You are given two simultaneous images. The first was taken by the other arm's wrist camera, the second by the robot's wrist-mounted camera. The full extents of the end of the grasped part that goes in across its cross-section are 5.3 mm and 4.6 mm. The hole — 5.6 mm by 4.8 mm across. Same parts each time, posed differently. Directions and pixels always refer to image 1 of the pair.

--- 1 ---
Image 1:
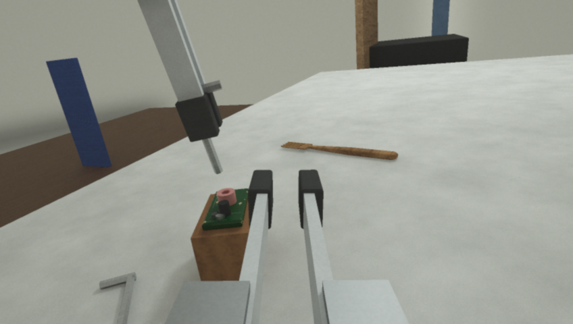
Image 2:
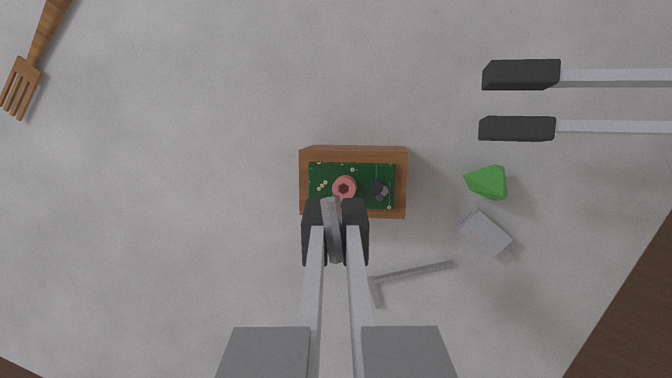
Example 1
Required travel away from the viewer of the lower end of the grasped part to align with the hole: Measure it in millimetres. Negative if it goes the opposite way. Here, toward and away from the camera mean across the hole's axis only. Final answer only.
-2.7
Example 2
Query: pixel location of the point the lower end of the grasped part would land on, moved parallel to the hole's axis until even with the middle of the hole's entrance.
[222, 190]

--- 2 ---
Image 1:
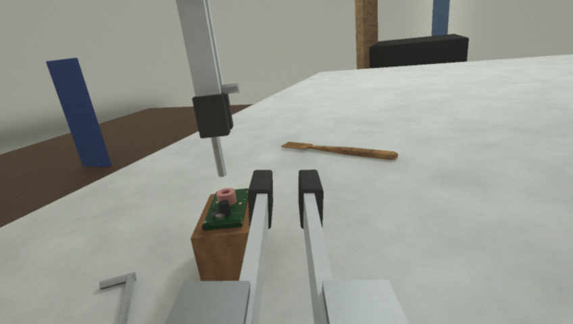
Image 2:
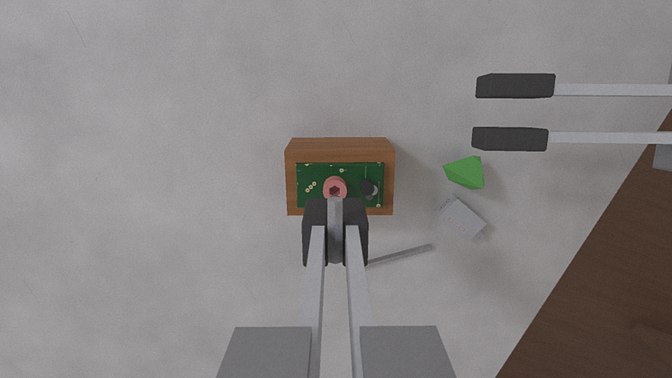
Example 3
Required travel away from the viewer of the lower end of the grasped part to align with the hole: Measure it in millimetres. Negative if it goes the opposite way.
0.0
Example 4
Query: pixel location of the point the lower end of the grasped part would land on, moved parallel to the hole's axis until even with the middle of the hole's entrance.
[225, 191]

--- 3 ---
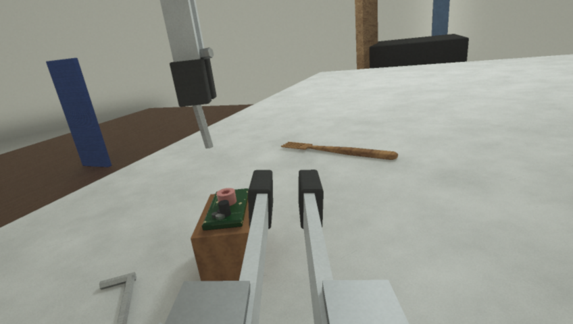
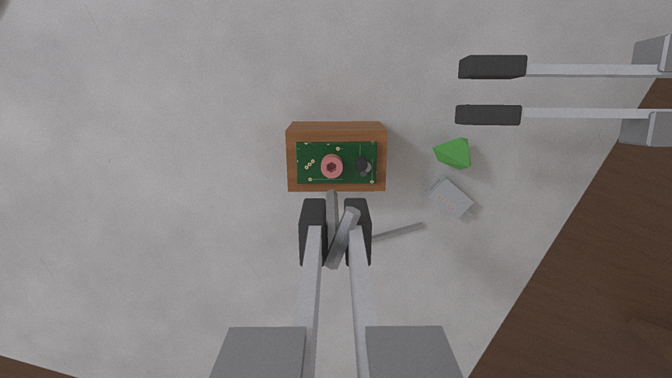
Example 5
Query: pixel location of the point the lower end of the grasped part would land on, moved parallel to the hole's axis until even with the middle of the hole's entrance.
[218, 192]

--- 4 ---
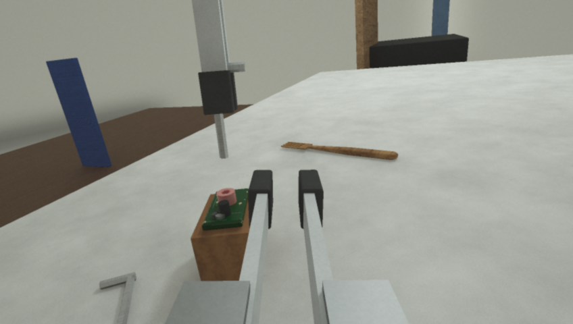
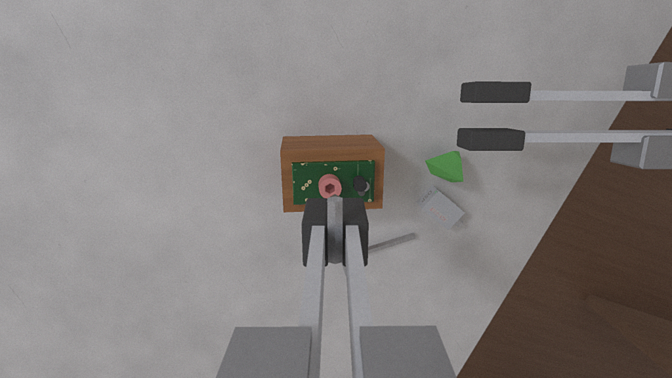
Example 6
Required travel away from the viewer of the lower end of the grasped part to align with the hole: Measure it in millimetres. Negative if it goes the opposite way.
1.0
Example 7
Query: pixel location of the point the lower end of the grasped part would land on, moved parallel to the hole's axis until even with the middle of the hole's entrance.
[230, 191]
